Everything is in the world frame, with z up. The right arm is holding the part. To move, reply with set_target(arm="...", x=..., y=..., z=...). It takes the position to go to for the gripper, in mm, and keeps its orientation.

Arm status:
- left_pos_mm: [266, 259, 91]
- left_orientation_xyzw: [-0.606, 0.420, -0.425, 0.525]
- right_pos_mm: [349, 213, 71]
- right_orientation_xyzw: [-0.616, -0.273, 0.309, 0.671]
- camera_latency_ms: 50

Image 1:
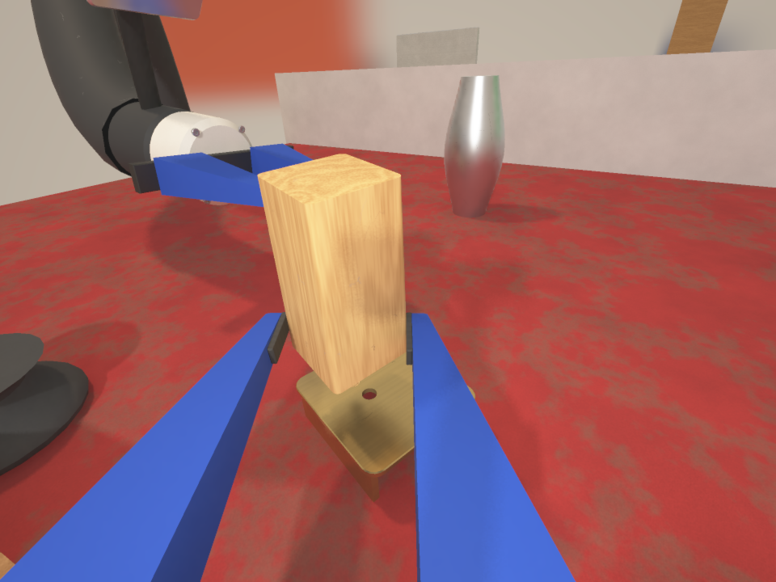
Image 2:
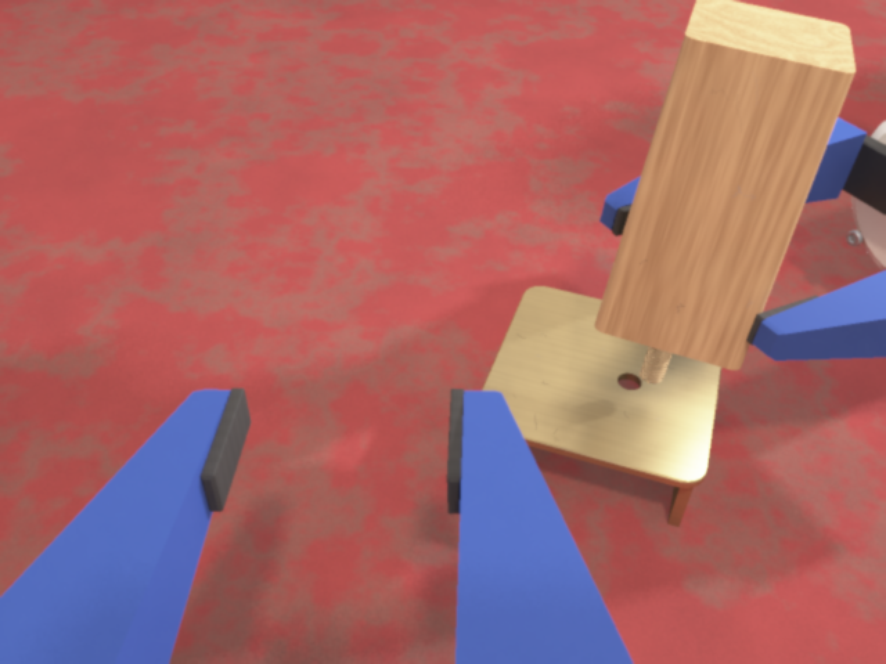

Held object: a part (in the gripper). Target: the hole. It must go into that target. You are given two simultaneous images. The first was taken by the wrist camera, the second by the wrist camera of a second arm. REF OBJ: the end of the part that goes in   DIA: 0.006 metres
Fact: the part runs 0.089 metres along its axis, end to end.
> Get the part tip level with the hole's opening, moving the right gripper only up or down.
set_target(arm="right", x=349, y=213, z=64)
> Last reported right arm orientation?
[-0.616, -0.273, 0.309, 0.671]
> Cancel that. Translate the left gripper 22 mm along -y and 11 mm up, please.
set_target(arm="left", x=266, y=237, z=102)
